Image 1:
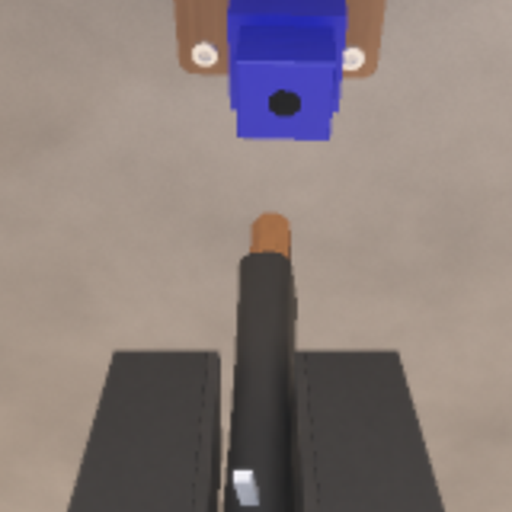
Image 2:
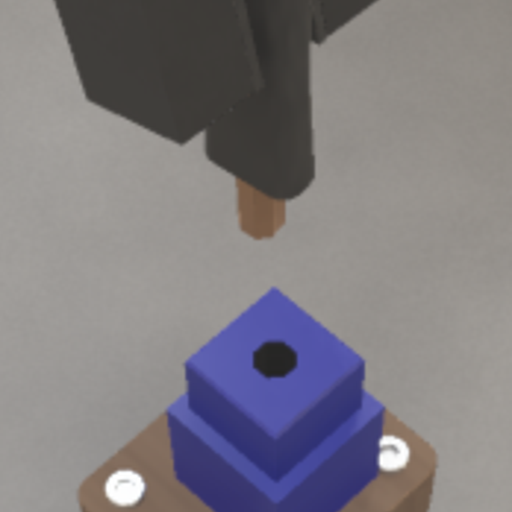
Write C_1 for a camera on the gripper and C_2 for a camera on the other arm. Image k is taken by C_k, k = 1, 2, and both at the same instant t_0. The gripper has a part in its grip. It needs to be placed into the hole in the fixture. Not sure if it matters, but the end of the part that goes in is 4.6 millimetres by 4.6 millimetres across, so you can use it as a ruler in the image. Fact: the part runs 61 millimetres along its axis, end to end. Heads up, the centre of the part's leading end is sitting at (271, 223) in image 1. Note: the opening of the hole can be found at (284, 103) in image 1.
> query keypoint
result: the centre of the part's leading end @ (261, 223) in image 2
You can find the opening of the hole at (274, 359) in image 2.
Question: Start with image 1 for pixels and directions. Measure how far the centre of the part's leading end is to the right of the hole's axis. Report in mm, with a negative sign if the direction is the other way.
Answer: -1.2
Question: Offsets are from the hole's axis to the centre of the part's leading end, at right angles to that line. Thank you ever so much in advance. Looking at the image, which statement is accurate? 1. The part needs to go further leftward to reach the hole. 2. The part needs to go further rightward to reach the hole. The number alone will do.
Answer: 2
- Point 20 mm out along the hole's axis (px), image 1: (281, 194)
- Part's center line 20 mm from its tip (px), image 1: (265, 366)
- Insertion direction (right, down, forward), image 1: [0.05, -0.62, 0.78]
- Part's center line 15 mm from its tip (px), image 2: (258, 122)
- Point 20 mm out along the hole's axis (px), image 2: (273, 254)
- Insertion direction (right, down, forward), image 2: [0.00, 0.39, 0.92]
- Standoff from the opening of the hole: 25.7 mm
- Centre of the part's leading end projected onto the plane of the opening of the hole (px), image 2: (264, 363)
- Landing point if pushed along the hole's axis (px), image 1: (276, 101)
